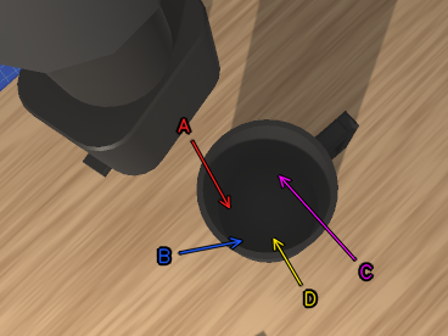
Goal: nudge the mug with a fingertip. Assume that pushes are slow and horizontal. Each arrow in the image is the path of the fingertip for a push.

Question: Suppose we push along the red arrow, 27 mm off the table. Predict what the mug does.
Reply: It slides, and turns counterclockwise by about 20° (seen from above).
